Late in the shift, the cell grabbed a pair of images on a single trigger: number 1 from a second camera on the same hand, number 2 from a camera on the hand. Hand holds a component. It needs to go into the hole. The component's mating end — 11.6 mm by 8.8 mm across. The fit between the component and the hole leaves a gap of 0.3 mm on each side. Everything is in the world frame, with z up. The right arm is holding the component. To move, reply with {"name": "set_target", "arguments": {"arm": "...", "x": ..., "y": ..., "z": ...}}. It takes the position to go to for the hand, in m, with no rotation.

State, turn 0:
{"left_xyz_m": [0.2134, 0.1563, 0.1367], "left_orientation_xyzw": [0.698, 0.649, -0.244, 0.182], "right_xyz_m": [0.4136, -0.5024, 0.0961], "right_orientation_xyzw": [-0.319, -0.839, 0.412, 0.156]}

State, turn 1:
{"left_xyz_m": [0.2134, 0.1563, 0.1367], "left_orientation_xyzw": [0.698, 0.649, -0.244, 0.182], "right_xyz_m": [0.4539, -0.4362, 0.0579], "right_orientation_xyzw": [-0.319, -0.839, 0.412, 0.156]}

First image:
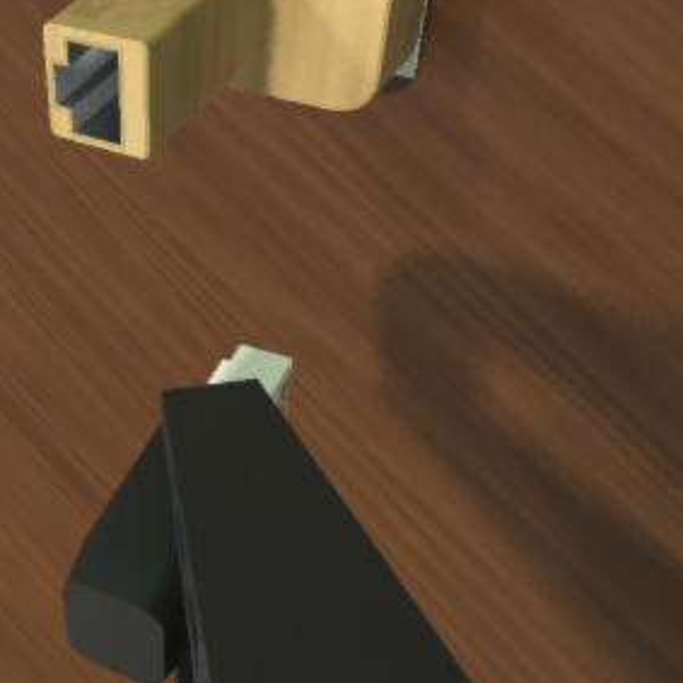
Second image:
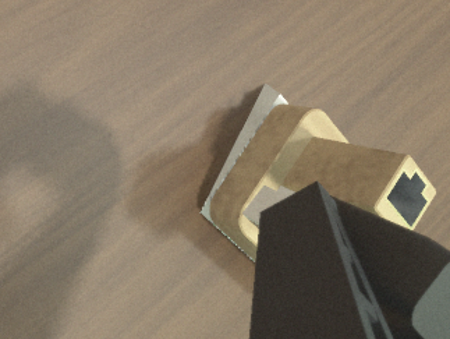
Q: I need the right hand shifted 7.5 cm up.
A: {"name": "set_target", "arguments": {"arm": "right", "x": 0.4539, "y": -0.4362, "z": 0.1329}}
